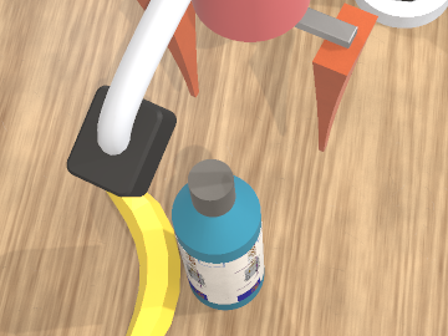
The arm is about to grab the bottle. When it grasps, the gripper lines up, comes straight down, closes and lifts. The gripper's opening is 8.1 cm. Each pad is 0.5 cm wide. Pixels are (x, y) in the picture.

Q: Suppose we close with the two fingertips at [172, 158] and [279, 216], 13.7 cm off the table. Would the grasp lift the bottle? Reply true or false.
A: false
